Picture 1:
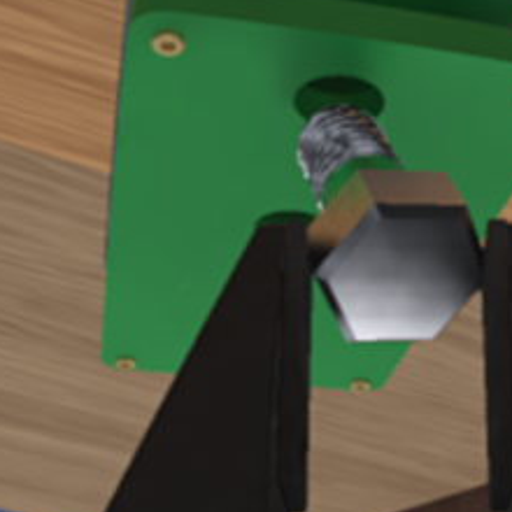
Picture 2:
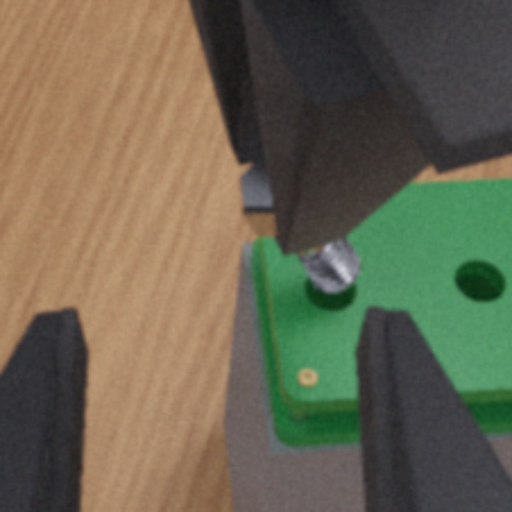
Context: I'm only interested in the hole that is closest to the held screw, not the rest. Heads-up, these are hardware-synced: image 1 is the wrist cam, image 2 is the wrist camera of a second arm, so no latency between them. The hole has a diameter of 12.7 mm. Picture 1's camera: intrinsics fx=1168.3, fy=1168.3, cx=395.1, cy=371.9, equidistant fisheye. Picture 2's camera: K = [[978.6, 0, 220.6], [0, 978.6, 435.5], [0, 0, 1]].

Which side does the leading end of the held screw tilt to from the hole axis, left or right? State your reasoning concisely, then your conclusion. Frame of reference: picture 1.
Leading end at (338, 141)
30 mm back along its center line: (398, 260)
If it were straight, that would be at (334, 342)
The difference has a component of 60.2 px right
At about 8.34 px/mm, that's 60.2 / 8.34 = 7.2 mm
Its back end leans asin(7.2 / 30) = 14° that way, so its leading end points left
Answer: left
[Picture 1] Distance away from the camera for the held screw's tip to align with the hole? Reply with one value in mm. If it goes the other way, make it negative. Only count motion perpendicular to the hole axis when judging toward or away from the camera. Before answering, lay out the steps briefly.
Picture 1: leading end at (338, 141), hole at (339, 102)
Picture 2: leading end at (338, 273), hole at (330, 289)
Let g be the gap along the axis, d the offset away from picture 1's camera, and s the offset to the right in picture 1
s ≈ 0.1 mm
In picture 1 it looks 5.3 mm out along the axis: 0.81 g + 0.58 d = 5.3
In picture 2 it looks 0.8 mm across the axis (right is positive): 0.85 d - 0.53 s = 0.8
Solving: g = 5.8 mm, d = 1.0 mm
Answer: -1.0
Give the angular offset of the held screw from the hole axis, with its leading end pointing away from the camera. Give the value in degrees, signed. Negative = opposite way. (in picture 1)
+28
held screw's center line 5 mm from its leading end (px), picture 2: (330, 260)
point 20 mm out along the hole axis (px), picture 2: (344, 236)
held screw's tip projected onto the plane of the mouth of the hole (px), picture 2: (334, 288)
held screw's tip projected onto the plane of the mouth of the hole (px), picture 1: (339, 106)
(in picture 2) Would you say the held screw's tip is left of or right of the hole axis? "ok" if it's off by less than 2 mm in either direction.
ok
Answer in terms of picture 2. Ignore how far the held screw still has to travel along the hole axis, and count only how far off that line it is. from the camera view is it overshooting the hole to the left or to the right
to the right
